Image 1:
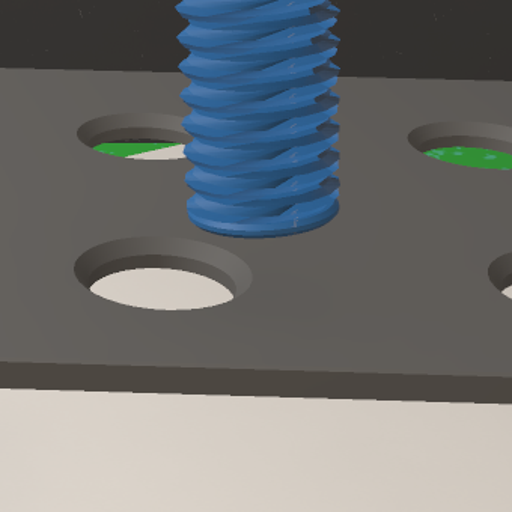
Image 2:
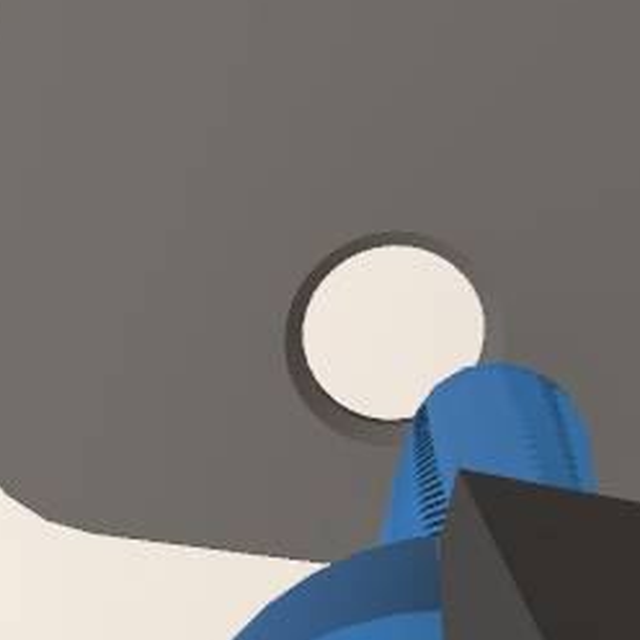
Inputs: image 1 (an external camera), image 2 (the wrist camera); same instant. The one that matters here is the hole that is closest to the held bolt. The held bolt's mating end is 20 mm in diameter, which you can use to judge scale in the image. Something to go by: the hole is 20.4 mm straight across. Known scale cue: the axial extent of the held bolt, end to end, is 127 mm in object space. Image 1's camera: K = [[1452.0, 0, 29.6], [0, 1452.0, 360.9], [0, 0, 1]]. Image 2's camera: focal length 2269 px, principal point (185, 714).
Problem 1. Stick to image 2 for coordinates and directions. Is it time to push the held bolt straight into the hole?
No. Swing the held bolt's rear end 4 degrees right and 6 degrees away from the camera, pivoting on its tip. Shift the held bolt 8.4 mm left and 11.3 mm towards the camera. Then push it straight in.
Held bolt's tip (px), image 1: (263, 215)
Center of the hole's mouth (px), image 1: (162, 271)
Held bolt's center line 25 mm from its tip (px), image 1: (257, 19)
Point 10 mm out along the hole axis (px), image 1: (167, 202)
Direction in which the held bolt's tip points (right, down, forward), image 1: [0.09, 0.91, 0.40]
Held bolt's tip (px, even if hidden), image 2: (496, 451)
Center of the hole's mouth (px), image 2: (394, 341)
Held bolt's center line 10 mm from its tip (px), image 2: (495, 472)
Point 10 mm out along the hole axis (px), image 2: (398, 365)
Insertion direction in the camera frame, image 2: [0.05, -0.41, 0.91]
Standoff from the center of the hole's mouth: 11.6 mm
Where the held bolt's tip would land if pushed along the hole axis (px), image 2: (488, 420)
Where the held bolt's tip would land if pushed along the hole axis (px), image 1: (255, 297)
